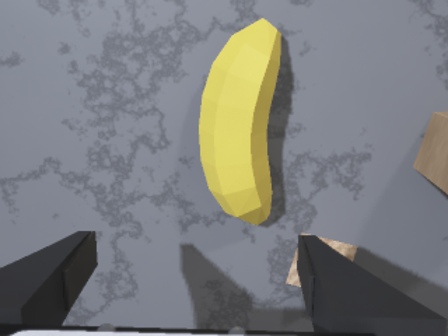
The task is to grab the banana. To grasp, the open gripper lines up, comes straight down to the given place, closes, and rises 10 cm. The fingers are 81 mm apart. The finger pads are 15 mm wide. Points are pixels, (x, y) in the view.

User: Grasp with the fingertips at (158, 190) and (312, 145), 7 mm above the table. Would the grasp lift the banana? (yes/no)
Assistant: yes
